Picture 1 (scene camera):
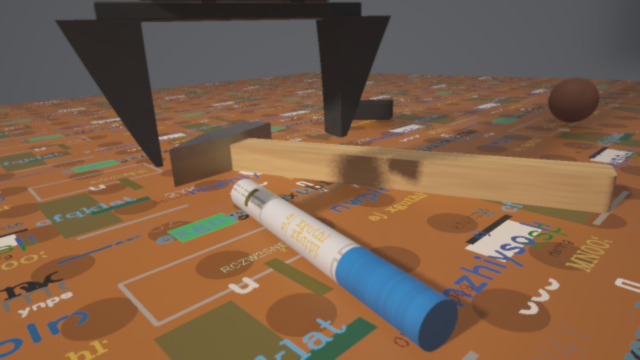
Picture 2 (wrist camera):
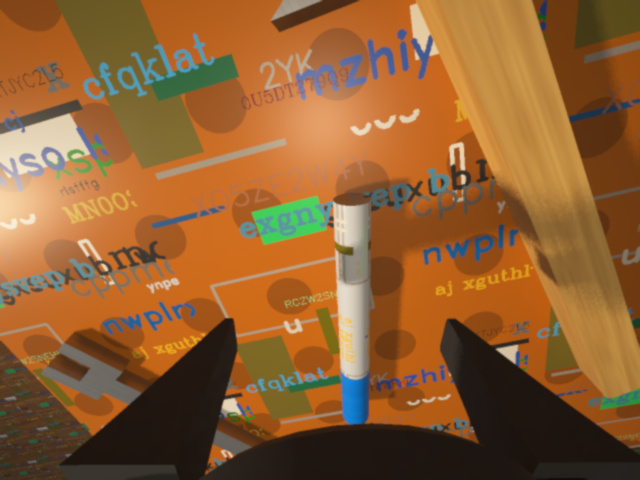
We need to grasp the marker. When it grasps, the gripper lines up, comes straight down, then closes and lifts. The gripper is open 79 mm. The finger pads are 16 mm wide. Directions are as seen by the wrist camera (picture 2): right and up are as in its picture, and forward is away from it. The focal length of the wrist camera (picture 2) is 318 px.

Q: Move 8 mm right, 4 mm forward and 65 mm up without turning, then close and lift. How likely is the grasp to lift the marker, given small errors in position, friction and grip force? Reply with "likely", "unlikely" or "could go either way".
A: unlikely

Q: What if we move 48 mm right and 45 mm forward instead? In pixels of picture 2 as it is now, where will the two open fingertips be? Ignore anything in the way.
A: (349, 307) and (500, 308)

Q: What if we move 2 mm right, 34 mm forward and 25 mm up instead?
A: (258, 261) and (419, 261)

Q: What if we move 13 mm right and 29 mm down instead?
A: (270, 410) and (477, 409)

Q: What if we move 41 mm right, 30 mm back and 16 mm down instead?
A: (350, 418) and (622, 418)
